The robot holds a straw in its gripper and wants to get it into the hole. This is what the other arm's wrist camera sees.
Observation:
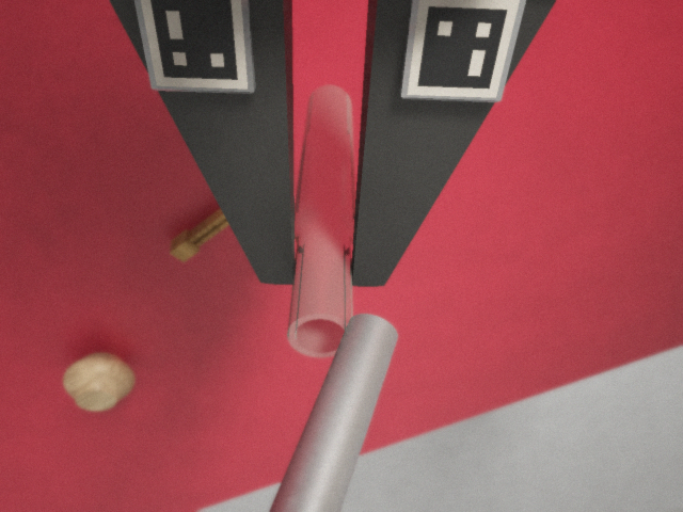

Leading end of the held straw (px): (372, 330)
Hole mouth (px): (320, 336)
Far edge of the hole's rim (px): (321, 353)
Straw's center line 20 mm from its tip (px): (339, 418)
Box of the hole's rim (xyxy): [295, 319, 346, 352]
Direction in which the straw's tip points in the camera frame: [0.34, -0.69, 0.64]
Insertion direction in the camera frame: [0.01, -0.65, 0.76]
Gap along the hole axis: 4 mm
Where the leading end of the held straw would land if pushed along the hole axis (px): (372, 317)
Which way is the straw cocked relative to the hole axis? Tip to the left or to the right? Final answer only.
Right
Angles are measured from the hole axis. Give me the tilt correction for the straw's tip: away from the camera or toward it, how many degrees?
Away from the camera, 7°
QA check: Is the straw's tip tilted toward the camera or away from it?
The tip is tilted 7° toward the camera.
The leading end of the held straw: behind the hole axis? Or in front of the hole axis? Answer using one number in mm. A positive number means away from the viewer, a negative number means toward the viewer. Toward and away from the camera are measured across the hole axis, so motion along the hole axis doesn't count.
-6
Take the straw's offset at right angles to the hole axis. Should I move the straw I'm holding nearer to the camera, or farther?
I should move it farther.
